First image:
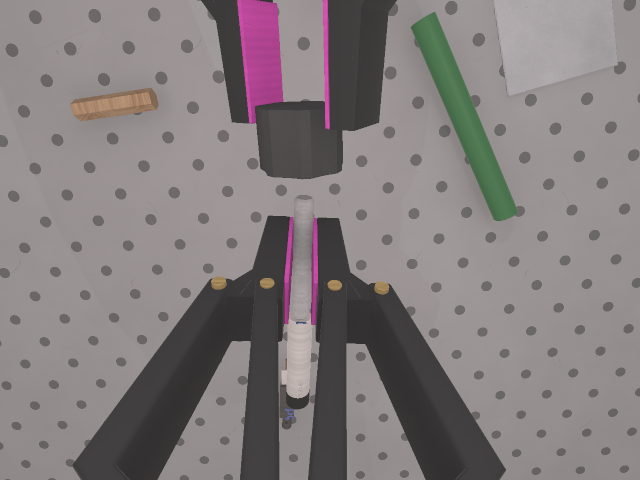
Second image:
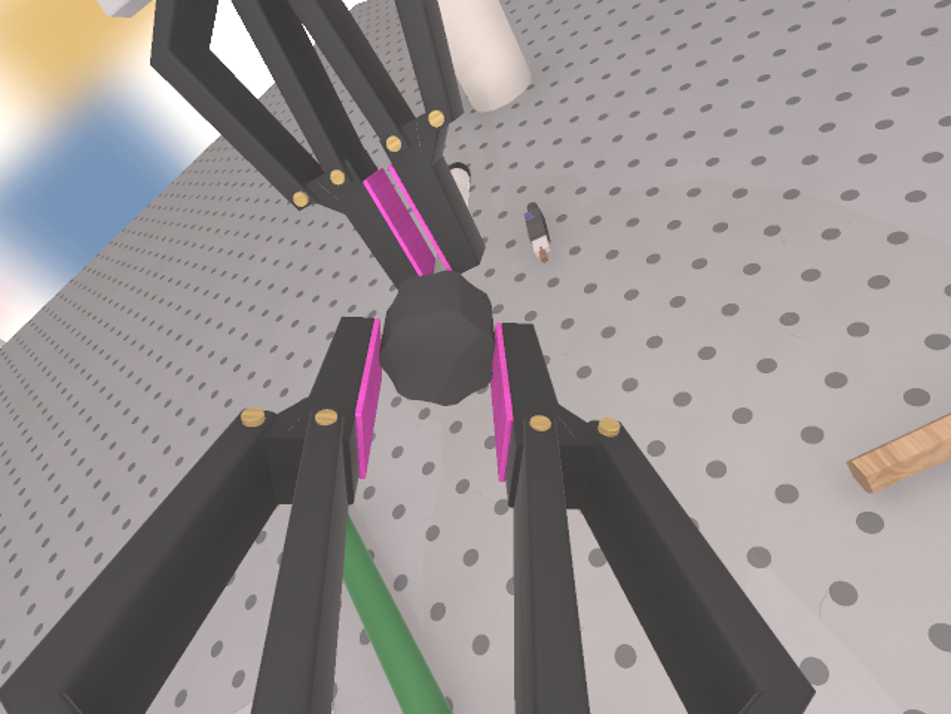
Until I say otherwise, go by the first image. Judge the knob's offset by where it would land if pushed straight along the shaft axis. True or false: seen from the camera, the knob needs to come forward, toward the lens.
False
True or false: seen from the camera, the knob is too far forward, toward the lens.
True
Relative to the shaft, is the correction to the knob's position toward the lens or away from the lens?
Away from the lens
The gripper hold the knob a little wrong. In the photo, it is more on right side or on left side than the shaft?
Left side
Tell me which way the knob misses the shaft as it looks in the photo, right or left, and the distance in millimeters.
Left, 1.1 millimeters
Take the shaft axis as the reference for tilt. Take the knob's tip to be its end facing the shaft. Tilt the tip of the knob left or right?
Left
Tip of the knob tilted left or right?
Right
